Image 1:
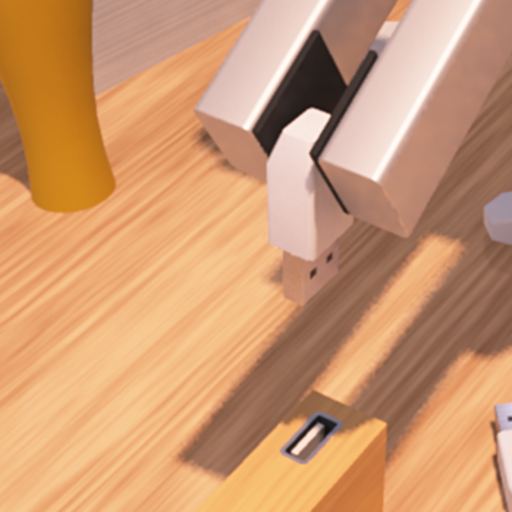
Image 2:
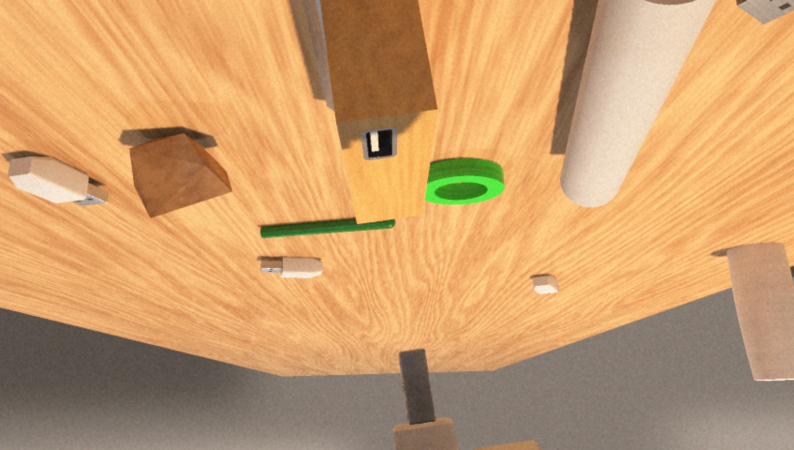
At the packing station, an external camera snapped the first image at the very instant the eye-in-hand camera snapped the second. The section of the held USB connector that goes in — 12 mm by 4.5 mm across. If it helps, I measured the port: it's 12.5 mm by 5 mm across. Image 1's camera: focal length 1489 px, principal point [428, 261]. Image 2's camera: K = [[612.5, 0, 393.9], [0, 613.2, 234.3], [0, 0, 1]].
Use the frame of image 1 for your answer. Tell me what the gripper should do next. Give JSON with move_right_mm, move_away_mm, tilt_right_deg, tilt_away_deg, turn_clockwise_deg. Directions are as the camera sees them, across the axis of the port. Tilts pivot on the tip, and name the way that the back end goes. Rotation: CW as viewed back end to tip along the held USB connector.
{"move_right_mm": 0.0, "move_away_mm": 0.0, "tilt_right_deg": 0, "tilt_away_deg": 0, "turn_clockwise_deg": 0}
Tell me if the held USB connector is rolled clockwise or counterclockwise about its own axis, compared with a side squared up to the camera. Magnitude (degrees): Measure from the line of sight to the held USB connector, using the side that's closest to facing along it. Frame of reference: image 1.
34° clockwise
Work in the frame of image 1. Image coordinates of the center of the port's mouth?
[311, 437]
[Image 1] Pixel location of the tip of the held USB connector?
[311, 284]
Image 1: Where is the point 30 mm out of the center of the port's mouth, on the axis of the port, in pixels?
[311, 327]
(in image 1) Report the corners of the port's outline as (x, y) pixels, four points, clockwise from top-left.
[318, 414], [338, 423], [304, 461], [283, 451]
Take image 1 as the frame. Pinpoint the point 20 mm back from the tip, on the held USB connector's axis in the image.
[311, 198]
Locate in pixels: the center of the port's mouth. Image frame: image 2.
[379, 144]
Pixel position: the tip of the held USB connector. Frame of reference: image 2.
[410, 352]
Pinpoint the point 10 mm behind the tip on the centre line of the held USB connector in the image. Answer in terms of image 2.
[419, 410]
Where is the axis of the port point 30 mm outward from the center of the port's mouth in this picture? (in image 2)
[402, 294]
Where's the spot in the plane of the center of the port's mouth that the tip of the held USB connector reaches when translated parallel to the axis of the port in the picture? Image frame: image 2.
[379, 144]
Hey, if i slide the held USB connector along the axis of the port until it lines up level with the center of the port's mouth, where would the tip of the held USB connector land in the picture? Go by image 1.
[311, 437]
